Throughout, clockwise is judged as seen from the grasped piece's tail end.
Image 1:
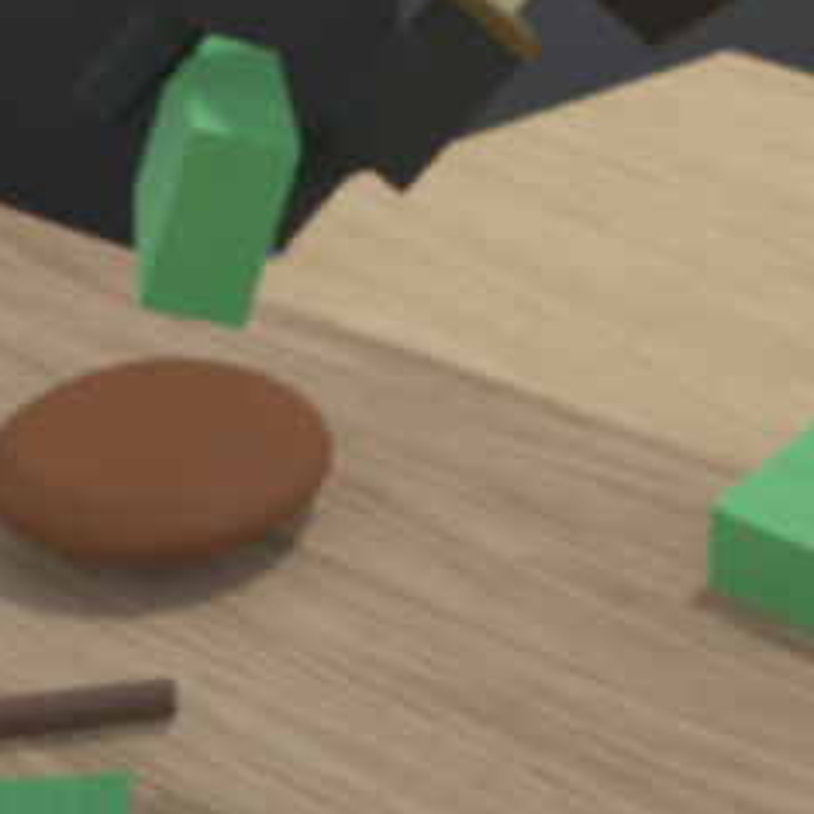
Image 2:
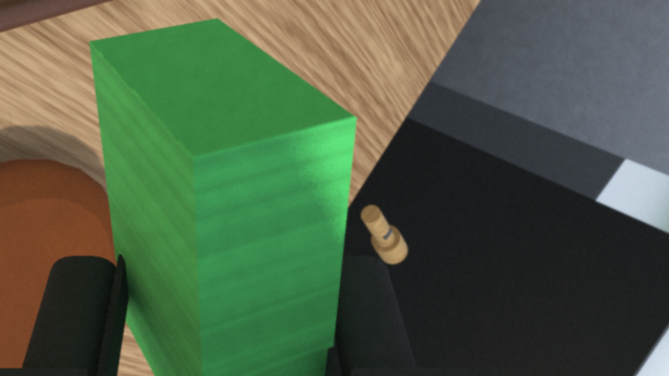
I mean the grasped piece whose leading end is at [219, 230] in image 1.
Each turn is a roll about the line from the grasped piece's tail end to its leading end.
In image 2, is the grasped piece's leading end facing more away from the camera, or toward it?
Toward
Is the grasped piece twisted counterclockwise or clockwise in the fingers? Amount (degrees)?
Clockwise, 25 degrees
